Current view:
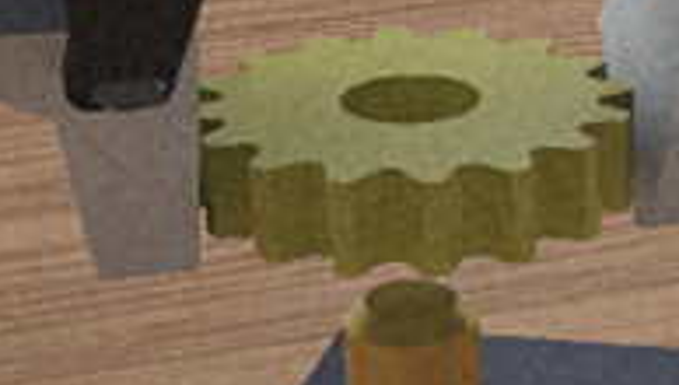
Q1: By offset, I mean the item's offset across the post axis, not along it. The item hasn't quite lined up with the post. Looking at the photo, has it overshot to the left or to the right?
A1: It has overshot to the right.

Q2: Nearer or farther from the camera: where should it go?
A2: nearer
